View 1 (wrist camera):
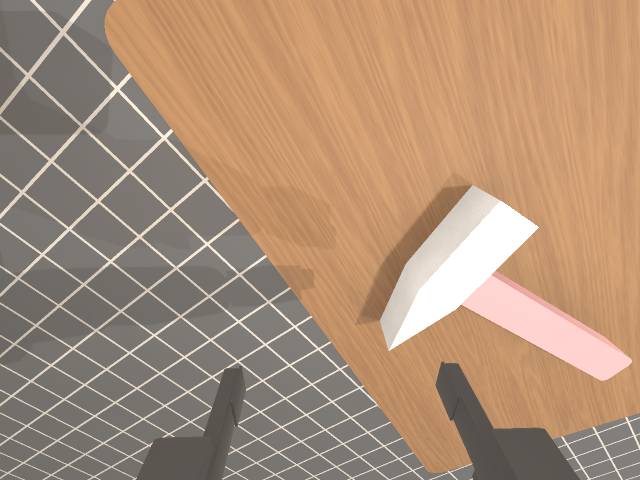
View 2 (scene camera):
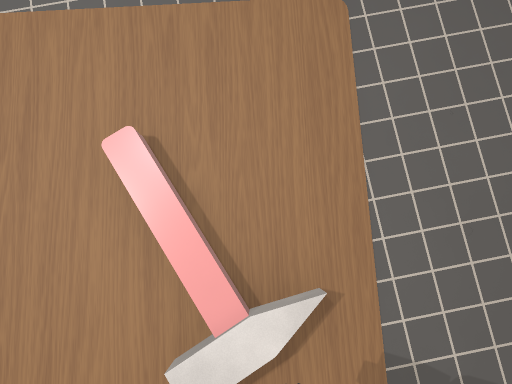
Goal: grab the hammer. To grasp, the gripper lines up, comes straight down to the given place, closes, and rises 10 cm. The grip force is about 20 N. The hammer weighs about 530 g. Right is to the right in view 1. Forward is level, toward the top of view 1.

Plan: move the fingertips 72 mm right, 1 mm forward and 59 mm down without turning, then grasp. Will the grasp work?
Yes.

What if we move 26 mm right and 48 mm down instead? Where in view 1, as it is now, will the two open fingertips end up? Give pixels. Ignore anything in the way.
(311, 299) and (450, 296)
